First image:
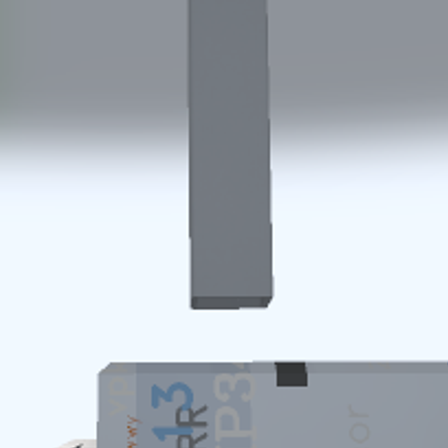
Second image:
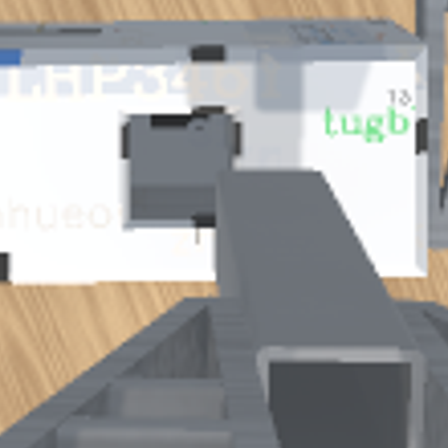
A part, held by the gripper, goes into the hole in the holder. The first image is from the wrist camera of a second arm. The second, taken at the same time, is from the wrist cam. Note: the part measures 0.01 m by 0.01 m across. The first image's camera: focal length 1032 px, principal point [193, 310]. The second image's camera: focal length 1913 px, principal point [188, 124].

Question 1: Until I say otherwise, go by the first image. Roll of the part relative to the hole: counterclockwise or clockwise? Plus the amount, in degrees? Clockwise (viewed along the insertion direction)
Clockwise, 2 degrees

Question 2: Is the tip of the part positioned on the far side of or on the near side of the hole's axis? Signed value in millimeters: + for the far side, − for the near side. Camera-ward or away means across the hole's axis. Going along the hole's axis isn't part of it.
2.7
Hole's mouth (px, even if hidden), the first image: [298, 370]
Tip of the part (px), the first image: [230, 303]
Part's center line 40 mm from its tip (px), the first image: [226, 4]
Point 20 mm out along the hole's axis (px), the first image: [294, 210]
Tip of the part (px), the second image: [269, 222]
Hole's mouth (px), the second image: [181, 167]
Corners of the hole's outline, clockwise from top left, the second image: [127, 115], [234, 114], [235, 219], [129, 221]
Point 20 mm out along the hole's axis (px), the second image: [186, 205]
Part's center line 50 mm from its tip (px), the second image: [316, 364]
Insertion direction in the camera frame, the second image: [-0.02, -0.14, 0.99]
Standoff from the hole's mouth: 8.9 mm
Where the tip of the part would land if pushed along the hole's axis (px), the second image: [263, 205]
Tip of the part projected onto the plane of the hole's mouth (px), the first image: [231, 373]

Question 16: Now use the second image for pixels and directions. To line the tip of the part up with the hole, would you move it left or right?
Left
